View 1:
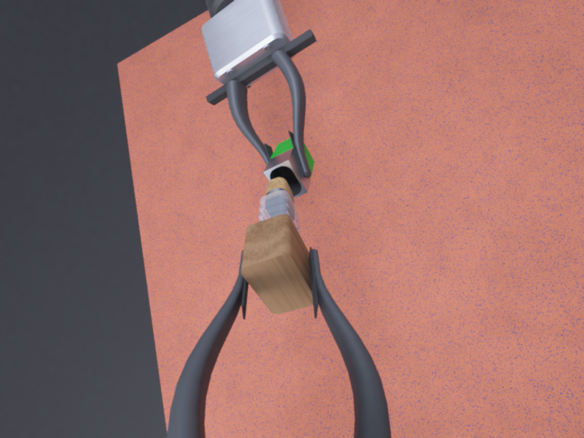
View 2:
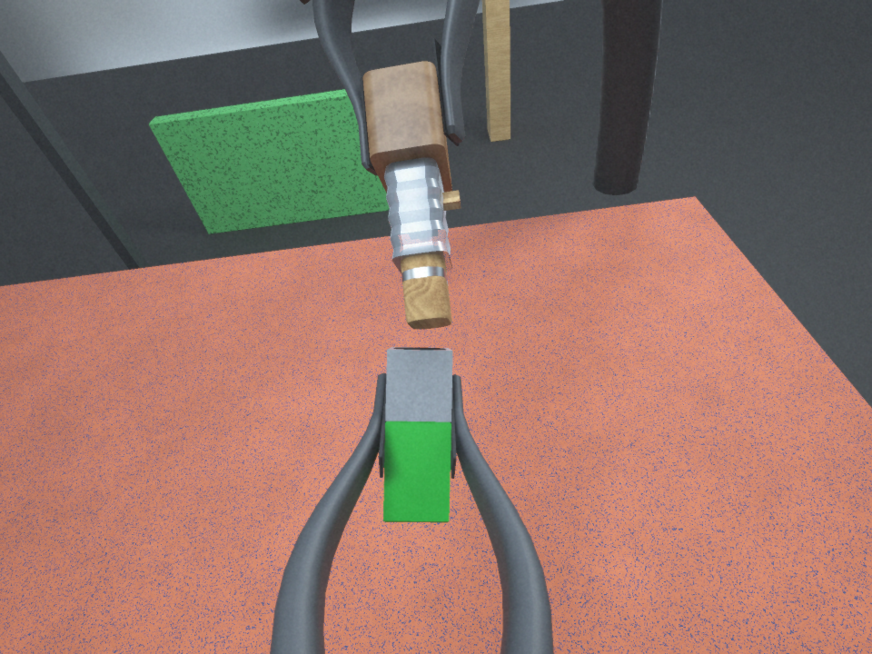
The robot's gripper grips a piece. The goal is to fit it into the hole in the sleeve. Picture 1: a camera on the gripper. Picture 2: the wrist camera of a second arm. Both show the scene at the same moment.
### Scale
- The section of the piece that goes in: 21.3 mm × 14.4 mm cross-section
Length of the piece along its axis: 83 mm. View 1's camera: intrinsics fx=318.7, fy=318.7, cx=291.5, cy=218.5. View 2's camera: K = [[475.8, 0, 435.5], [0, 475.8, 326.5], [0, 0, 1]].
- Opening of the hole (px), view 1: [285, 182]
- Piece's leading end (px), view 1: [280, 190]
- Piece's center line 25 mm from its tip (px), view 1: [280, 213]
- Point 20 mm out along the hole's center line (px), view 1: [280, 196]
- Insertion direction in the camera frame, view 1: [0.15, -0.56, 0.82]
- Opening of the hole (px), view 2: [420, 348]
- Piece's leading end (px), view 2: [430, 323]
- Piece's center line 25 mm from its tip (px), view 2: [422, 253]
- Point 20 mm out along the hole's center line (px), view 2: [421, 289]
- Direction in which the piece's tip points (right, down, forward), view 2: [0.10, 0.98, -0.16]
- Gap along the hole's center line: 8.4 mm
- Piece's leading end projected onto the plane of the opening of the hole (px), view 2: [429, 348]
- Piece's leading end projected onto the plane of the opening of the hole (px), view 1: [282, 184]
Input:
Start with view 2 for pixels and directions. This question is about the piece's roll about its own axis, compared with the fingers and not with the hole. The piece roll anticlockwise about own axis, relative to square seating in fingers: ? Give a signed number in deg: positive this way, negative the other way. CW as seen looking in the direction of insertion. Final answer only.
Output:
+24
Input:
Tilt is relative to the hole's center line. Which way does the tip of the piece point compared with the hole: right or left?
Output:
Right
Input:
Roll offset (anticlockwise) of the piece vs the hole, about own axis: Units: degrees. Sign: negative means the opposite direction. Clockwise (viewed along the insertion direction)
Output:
-8
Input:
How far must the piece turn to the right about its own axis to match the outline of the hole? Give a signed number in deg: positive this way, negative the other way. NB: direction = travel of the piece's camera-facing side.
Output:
+8
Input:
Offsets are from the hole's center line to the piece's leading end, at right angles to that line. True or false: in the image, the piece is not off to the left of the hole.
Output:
True
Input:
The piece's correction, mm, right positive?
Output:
-3.1 mm
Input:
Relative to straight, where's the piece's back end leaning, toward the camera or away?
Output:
It's leaning away from the camera.
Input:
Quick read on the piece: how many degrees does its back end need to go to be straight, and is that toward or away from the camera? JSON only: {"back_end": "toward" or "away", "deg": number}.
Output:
{"back_end": "toward", "deg": 9}
